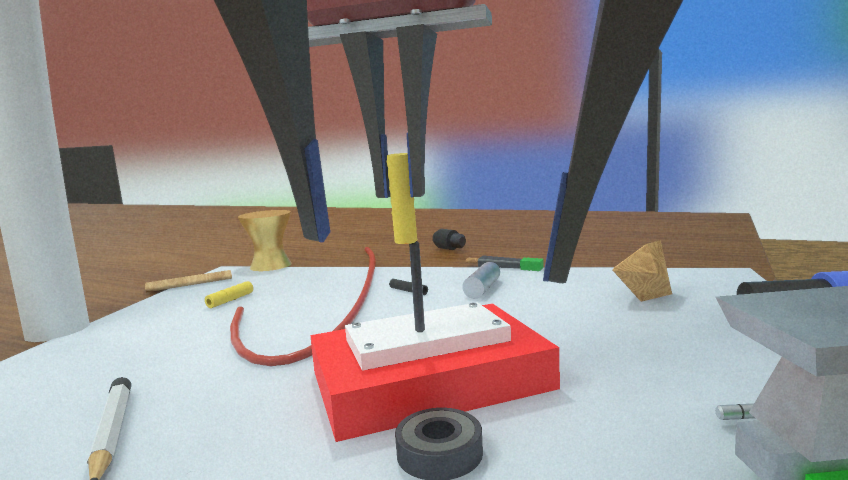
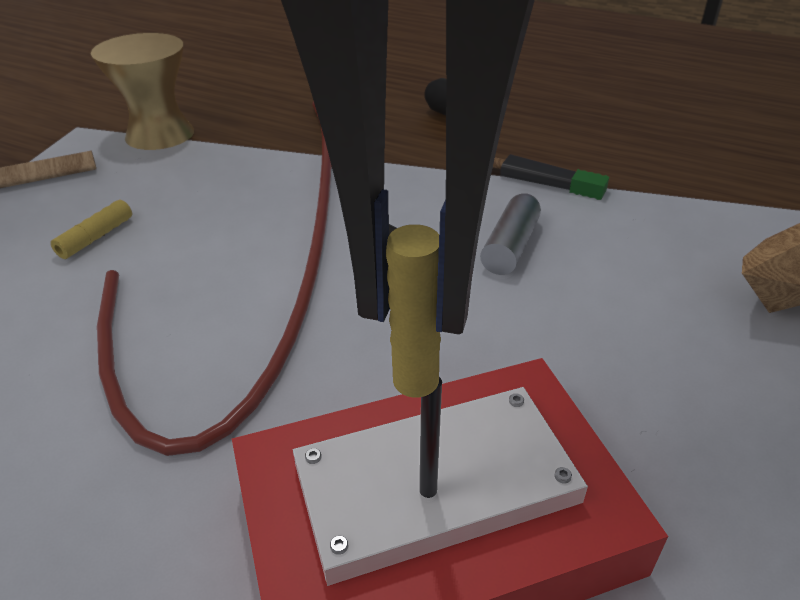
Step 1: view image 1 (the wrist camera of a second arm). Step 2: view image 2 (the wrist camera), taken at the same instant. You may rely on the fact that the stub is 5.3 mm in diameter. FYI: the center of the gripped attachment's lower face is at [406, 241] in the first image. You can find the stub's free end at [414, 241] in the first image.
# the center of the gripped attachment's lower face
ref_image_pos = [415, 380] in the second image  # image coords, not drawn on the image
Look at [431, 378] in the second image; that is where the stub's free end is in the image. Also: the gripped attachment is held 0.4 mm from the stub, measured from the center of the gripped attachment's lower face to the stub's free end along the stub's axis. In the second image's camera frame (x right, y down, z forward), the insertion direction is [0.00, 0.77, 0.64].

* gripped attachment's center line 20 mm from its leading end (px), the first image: [402, 202]
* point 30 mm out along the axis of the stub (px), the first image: [410, 182]
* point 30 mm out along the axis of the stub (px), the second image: [434, 286]
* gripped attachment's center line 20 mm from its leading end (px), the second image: [415, 323]
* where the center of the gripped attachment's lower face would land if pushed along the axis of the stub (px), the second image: [415, 381]
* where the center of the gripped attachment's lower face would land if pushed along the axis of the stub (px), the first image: [406, 242]

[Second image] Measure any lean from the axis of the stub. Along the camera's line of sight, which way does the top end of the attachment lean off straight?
Toward the camera

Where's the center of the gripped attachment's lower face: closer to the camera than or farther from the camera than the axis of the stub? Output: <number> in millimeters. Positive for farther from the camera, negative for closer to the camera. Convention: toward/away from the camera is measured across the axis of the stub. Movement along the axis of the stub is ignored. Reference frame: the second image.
-1.0

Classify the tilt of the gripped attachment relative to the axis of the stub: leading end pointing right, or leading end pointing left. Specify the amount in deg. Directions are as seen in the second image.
0.8° right
